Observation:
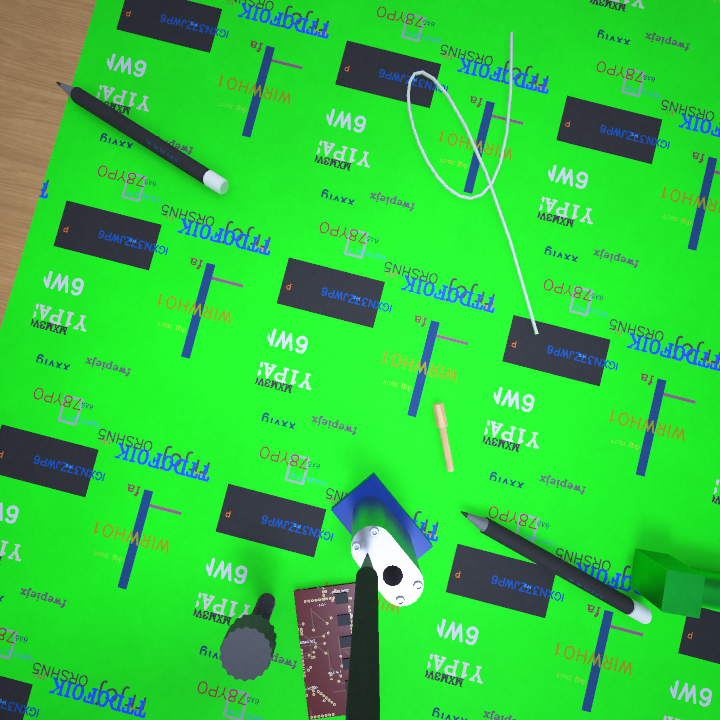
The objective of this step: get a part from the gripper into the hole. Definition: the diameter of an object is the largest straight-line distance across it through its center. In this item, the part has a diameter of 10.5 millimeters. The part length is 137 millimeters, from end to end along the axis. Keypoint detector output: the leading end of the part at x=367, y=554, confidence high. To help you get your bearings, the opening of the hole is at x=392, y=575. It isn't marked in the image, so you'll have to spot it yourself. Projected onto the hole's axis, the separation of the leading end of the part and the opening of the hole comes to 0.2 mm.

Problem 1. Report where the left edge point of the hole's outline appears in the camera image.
x=382, y=576

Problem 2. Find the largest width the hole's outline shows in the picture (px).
21

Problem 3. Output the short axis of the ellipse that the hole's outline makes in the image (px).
20

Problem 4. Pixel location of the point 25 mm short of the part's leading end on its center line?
x=366, y=588

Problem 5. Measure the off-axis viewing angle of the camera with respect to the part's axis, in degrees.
33.5

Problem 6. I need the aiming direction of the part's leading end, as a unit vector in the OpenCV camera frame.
[0.04, -0.07, 1.00]

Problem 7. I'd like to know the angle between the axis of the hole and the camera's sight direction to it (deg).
30.4

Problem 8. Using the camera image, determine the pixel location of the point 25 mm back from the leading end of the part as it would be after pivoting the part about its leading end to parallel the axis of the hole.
x=368, y=582

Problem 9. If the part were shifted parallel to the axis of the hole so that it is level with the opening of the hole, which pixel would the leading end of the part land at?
x=367, y=553

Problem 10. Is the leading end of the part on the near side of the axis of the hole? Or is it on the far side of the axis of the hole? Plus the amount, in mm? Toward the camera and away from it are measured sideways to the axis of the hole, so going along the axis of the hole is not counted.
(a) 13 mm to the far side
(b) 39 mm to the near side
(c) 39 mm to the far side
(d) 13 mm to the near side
d

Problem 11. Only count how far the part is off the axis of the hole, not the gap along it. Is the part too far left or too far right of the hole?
left

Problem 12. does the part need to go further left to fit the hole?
no

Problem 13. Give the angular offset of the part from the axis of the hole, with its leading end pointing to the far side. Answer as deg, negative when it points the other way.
-5.8

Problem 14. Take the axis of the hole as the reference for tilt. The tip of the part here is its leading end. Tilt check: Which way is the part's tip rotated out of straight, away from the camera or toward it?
The tip is rotated 5.8° toward the camera.
